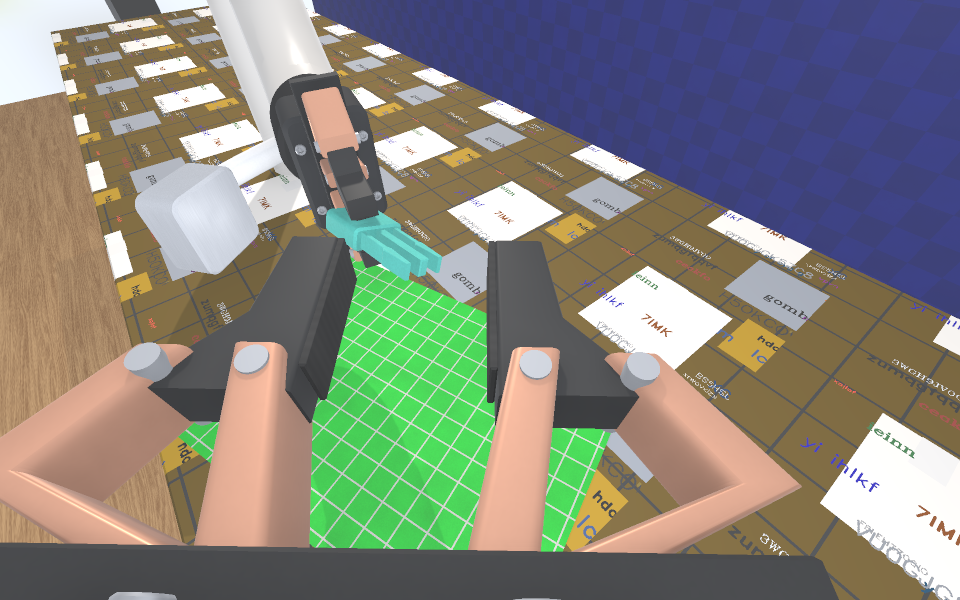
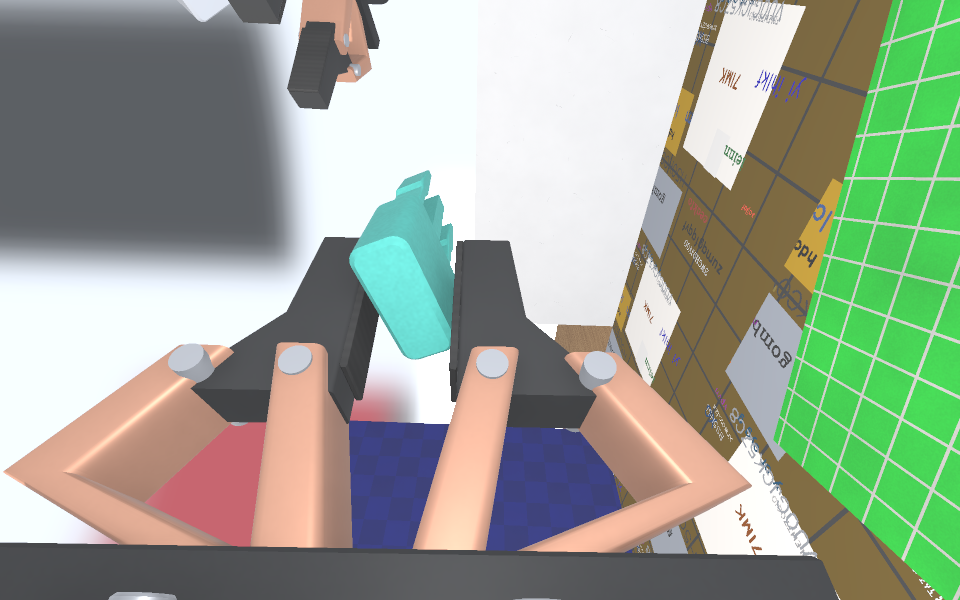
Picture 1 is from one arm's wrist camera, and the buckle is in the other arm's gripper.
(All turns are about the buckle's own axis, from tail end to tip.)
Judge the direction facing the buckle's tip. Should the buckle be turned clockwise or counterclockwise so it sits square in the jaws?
counterclockwise
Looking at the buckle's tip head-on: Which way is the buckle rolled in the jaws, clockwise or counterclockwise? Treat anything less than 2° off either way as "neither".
clockwise
